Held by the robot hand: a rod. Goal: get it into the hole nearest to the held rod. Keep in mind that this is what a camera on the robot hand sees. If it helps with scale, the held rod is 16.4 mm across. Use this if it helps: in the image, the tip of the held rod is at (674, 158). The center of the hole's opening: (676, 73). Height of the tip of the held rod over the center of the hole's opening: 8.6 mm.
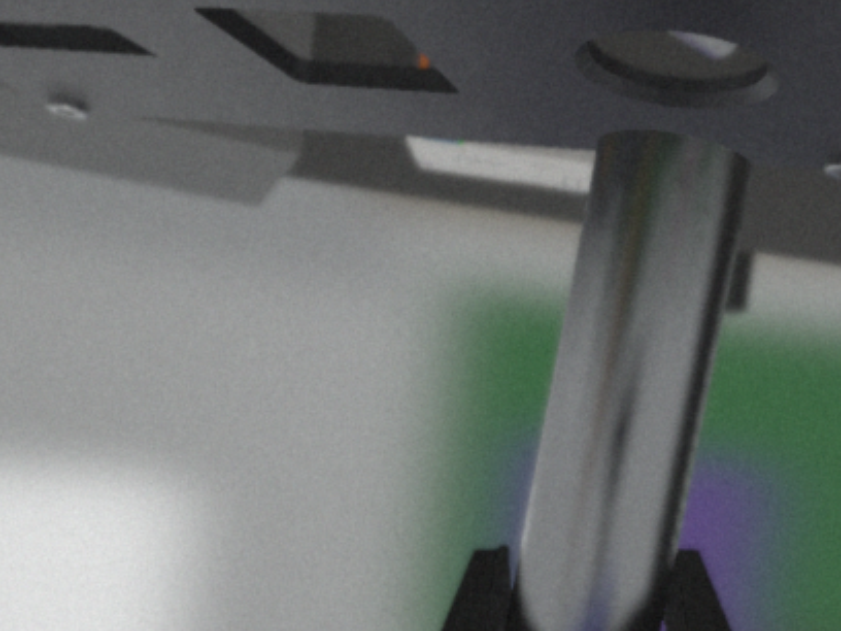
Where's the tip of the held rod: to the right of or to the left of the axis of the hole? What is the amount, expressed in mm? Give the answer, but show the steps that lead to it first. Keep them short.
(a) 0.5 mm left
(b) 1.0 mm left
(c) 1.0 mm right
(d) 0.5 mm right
Leading end at (674, 158), hole at (676, 73)
Gap along the axis ≈ 8.6 mm
Pushed straight in, it lands at (686, 73)
Its miss has a component of 10.0 px right
Scale that way ≈ 9.7 px/mm
Offset = 10.0 / 9.7 = 1.0 mm
=> c

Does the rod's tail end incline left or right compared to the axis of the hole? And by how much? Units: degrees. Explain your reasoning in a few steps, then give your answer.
Leading end at (674, 158)
30 mm back along its center line: (619, 442)
If it were straight, that would be at (634, 444)
The difference has a component of 15.5 px left
At about 9.45 px/mm, that's 15.5 / 9.45 = 1.6 mm
Its tail end leans asin(1.6 / 30) = 3° that way, so its leading end points right
=> Left, 3°
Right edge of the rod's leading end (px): (752, 172)
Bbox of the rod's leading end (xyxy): [597, 129, 752, 183]
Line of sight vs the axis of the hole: 71°
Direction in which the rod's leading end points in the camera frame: [0.19, -0.98, -0.06]
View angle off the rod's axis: 74°
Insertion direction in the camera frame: [0.13, -0.99, -0.08]
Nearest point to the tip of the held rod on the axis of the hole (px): (664, 158)
